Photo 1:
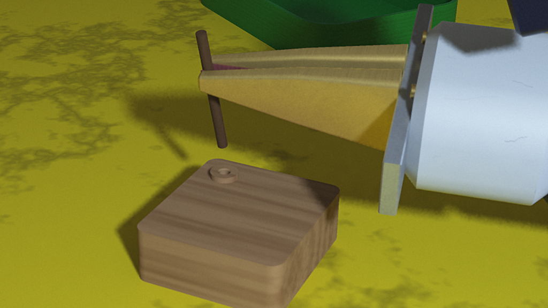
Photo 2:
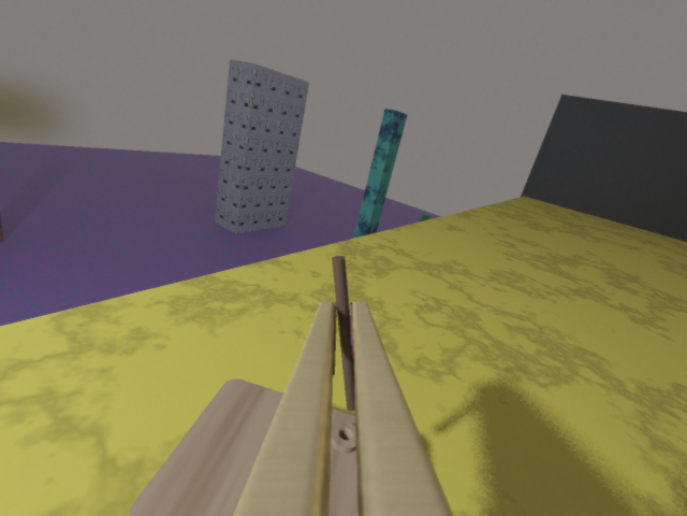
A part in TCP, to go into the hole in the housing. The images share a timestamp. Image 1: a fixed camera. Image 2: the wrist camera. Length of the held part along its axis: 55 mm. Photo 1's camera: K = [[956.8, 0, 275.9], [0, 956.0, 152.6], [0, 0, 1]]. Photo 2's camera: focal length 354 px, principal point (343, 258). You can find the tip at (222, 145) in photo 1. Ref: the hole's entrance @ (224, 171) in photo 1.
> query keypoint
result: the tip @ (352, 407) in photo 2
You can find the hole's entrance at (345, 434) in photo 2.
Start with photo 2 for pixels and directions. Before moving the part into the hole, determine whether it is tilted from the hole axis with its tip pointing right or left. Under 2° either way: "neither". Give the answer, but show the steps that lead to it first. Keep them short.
Tip at (352, 407)
50 mm back along its center line: (339, 272)
If it were straight, that would be at (389, 280)
The difference has a component of 50.2 px left
At about 3.3 px/mm, that's 50.2 / 3.3 = 15.2 mm
Its back end leans asin(15.2 / 50) = 18° that way, so its tip points right
=> Right

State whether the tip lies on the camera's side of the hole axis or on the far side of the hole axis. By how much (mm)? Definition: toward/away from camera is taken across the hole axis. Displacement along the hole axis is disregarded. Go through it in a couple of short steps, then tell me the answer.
Photo 2: tip at (352, 407), hole at (345, 434)
Photo 1: tip at (222, 145), hole at (224, 171)
Let g be the gap along the axis, d the offset away from photo 2's camera, and s the offset to the right in photo 2
s ≈ -0.4 mm
In photo 2 it looks 8.7 mm out along the axis: 0.69 g + 0.72 d = 8.7
In photo 1 it looks -0.7 mm across the axis (right is positive): -0.87 d + 0.49 s = -0.7
Solving: g = 12.0 mm, d = 0.6 mm
=> Far side, 0.6 mm
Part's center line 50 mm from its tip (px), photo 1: (203, 44)
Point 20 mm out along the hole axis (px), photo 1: (224, 126)
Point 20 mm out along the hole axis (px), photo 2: (358, 390)
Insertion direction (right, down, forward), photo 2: [-0.22, 0.91, 0.35]
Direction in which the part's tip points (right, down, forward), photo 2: [0.09, 0.95, 0.30]
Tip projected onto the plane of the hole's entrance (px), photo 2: (344, 432)
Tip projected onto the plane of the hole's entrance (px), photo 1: (222, 171)

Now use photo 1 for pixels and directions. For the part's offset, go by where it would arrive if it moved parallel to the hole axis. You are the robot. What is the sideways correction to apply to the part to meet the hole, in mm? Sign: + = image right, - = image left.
+0.7 mm

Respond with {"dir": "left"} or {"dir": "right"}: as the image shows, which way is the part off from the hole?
{"dir": "left"}

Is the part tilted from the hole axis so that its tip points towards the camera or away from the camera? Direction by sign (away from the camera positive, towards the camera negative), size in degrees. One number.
+16

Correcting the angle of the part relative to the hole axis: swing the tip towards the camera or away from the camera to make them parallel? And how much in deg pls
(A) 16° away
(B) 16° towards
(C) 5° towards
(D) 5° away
B
